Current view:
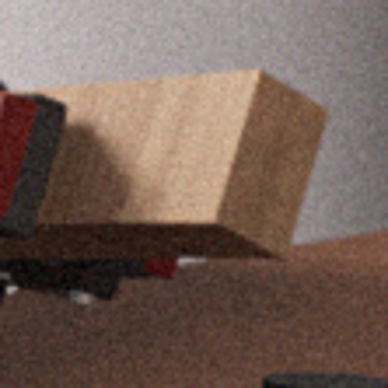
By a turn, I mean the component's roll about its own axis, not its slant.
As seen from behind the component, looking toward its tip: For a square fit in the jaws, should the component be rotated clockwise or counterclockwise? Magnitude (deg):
clockwise, 5.8 degrees

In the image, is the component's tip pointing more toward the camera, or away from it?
toward

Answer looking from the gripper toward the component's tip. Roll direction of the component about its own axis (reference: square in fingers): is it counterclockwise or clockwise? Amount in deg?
counterclockwise, 5.8 degrees
